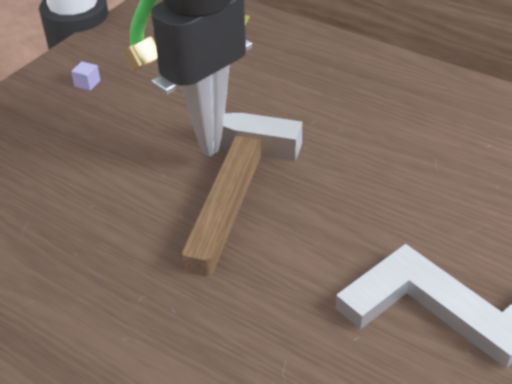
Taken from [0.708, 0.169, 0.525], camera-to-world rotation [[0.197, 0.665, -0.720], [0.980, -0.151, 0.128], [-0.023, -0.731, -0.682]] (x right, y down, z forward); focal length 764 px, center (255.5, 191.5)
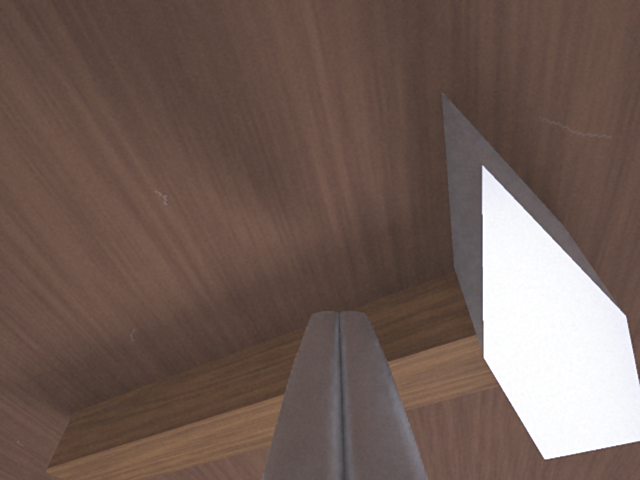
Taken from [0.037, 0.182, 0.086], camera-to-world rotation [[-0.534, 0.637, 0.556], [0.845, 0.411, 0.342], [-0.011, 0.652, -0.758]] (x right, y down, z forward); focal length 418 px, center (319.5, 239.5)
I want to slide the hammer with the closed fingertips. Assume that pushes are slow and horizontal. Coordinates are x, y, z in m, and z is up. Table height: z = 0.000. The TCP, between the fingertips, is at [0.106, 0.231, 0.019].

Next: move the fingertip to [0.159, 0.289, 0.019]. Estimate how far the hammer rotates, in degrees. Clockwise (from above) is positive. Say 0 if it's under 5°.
-47
